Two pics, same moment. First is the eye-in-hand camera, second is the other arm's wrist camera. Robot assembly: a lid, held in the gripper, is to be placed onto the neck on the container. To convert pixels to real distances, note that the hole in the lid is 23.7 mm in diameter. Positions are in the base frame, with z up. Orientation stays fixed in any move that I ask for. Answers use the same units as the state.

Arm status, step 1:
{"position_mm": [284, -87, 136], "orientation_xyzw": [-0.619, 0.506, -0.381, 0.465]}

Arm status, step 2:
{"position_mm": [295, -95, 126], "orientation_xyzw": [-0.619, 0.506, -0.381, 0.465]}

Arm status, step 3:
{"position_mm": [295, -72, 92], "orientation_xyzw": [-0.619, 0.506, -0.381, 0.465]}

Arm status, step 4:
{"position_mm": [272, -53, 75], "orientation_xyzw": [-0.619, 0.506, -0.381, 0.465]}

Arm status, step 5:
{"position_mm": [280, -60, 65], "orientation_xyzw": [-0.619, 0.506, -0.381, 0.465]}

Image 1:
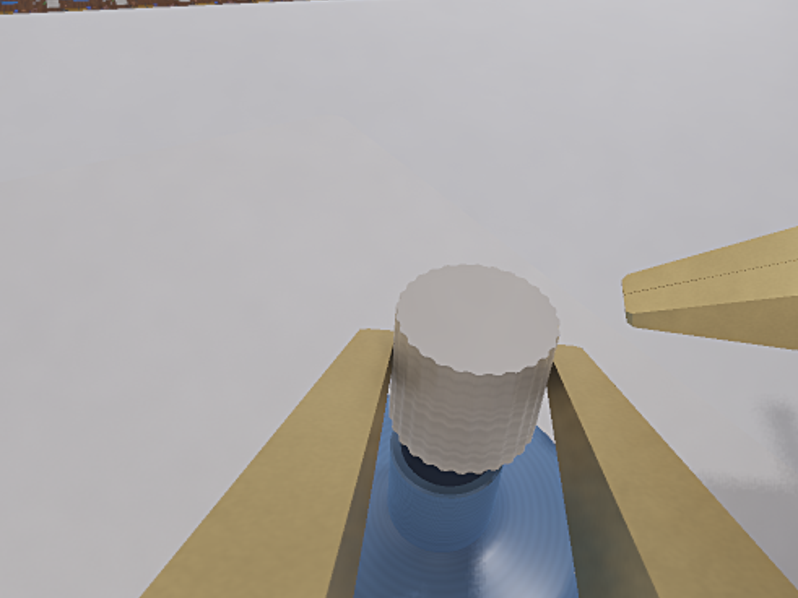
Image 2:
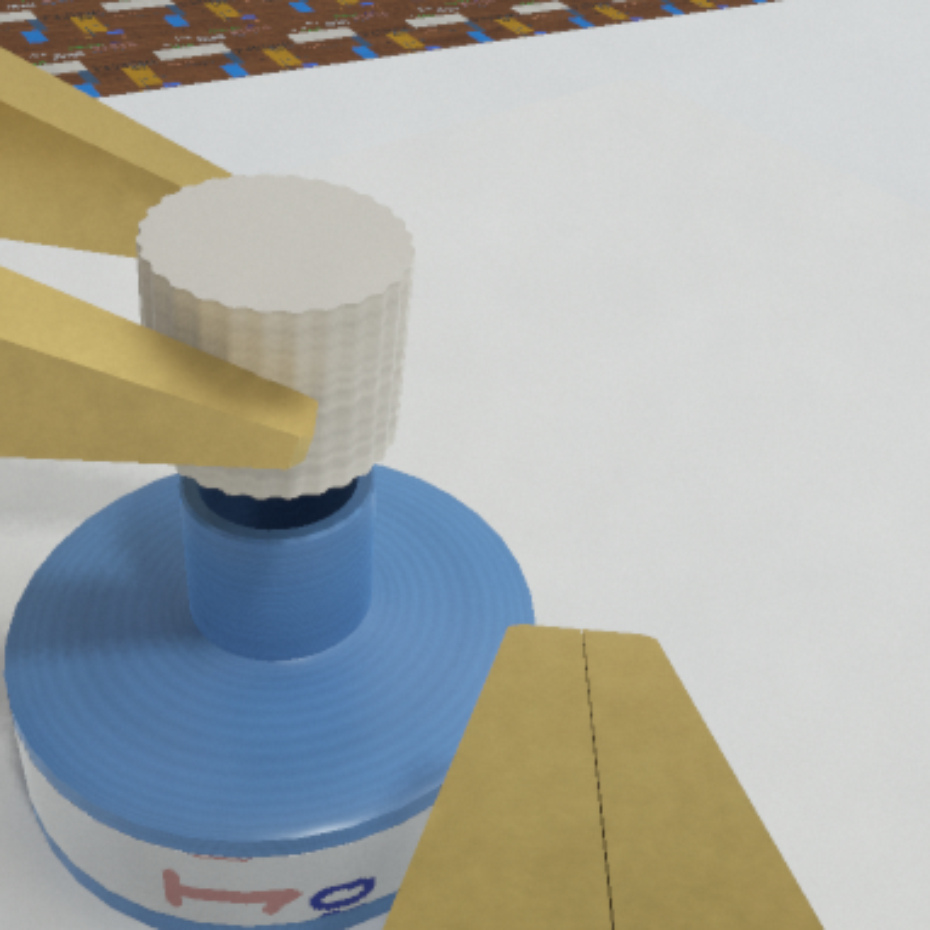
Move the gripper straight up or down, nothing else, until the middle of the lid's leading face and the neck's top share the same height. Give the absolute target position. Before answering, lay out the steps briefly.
Now at [280, -60, 65]
Move by [0, 0, -10]
x: 280 + 0 = 280
y: -60 + 0 = -60
z: 65 - 10 = 55
Answer: [280, -60, 55]
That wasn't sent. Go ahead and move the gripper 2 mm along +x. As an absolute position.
[282, -60, 65]
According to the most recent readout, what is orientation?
[-0.619, 0.506, -0.381, 0.465]
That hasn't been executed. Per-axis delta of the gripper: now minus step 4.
[8, -7, -10]
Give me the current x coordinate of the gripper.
280
